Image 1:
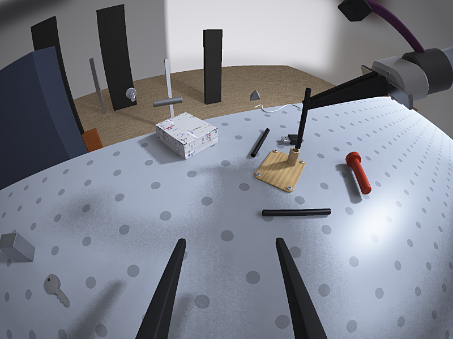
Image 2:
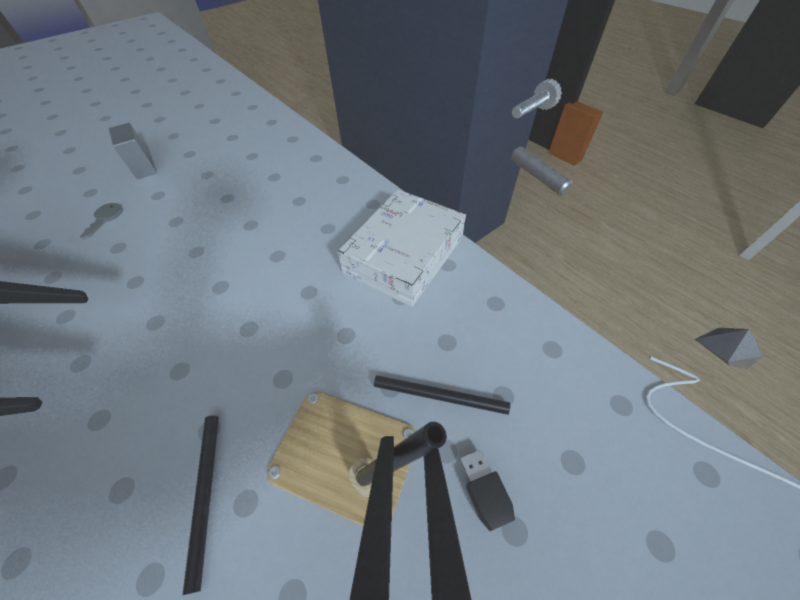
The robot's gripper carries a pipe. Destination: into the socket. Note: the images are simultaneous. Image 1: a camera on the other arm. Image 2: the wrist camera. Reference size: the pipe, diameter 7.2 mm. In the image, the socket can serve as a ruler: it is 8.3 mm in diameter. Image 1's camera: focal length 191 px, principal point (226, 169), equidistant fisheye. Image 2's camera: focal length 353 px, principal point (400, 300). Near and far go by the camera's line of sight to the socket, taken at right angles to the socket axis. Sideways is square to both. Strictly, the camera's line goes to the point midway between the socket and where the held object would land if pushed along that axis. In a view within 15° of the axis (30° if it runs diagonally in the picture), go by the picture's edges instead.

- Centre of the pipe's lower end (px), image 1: (297, 148)
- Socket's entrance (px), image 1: (295, 150)
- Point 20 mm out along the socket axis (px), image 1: (299, 137)
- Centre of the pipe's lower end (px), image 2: (364, 477)
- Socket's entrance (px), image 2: (364, 473)
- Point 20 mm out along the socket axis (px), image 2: (359, 464)
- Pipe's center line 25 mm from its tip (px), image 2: (379, 467)
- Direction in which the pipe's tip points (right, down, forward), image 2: [-0.33, 0.54, 0.77]
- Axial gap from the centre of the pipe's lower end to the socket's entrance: 3.1 mm
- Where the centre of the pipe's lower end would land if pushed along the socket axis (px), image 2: (364, 478)
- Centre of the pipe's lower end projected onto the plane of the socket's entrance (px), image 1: (296, 150)
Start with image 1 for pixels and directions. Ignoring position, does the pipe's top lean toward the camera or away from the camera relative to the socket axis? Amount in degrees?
20° away
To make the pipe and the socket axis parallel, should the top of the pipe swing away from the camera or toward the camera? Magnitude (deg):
20° toward
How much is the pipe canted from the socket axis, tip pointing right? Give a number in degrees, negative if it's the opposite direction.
4
